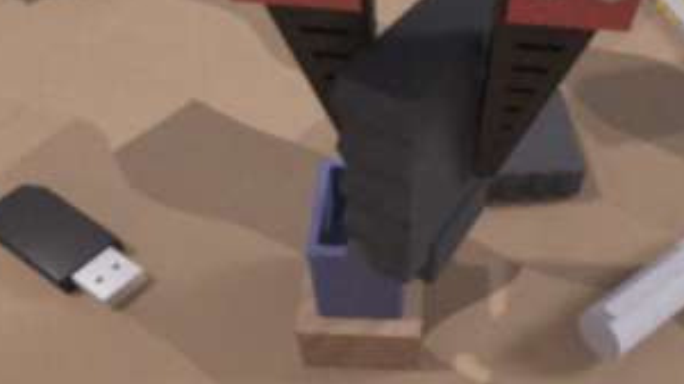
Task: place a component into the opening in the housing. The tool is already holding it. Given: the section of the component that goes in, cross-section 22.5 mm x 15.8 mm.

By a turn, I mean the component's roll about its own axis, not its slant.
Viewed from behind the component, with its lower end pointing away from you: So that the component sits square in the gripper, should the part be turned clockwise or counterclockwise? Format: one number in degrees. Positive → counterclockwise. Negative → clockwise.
27
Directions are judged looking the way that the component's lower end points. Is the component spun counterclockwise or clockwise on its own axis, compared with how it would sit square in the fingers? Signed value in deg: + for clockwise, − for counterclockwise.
27
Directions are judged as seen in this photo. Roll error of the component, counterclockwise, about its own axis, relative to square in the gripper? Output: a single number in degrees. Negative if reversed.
-27
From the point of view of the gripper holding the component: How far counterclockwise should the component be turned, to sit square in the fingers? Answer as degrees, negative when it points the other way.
27
